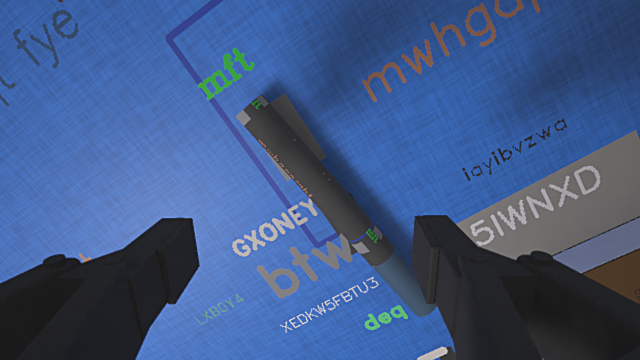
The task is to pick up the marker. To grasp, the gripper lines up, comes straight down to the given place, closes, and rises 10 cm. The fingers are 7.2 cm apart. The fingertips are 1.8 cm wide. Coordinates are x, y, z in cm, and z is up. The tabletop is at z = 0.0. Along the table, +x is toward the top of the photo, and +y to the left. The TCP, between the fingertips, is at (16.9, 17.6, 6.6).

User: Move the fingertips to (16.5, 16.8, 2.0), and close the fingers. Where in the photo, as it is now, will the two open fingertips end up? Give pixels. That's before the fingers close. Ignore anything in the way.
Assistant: (252, 201) and (409, 199)

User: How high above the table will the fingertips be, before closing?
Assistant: 2.0 cm

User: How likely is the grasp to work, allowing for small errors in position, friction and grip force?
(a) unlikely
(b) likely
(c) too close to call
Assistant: a
